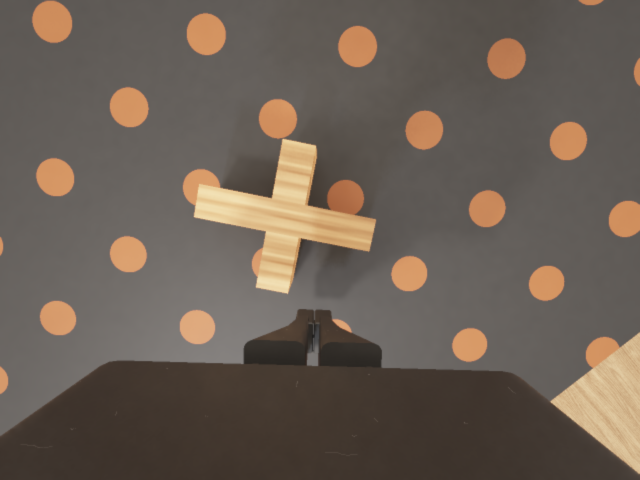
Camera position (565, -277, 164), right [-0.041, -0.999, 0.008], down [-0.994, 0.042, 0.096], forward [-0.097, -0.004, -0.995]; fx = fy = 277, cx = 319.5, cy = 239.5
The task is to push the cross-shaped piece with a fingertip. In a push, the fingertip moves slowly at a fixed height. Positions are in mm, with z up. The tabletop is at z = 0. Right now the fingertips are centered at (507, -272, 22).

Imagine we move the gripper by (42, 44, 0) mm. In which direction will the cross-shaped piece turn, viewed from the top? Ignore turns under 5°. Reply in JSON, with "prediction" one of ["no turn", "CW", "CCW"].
{"prediction": "CW"}

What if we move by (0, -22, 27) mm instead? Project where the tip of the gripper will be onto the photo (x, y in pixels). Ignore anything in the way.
(362, 345)

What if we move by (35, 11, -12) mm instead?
(291, 255)

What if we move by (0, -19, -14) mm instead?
(347, 312)

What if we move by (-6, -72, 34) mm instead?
(487, 360)

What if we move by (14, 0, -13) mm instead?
(313, 290)
